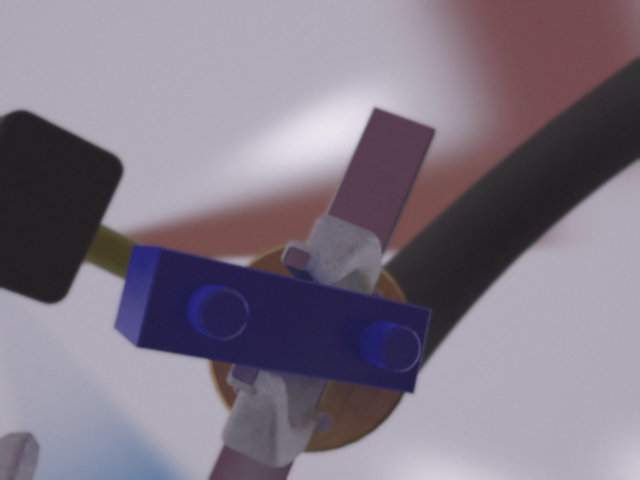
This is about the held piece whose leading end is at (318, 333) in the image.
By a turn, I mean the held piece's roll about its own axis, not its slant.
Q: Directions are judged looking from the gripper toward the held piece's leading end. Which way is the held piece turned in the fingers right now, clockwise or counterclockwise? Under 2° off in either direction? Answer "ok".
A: clockwise

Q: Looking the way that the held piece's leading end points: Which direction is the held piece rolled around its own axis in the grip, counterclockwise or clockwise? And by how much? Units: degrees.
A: clockwise, 13°

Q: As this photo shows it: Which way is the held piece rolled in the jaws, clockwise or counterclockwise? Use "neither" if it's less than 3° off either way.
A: counterclockwise

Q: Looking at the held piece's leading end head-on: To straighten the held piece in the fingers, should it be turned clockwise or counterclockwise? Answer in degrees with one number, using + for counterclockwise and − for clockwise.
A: -13
